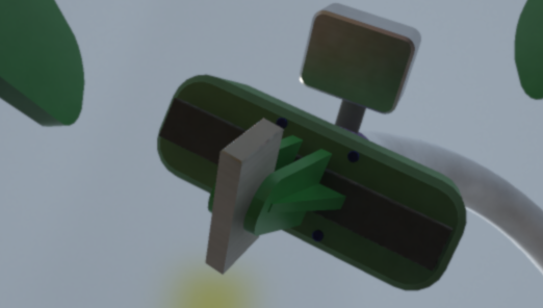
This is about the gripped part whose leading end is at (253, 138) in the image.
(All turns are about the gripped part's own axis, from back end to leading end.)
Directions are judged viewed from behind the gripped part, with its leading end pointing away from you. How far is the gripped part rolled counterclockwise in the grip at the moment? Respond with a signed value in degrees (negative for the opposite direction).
6
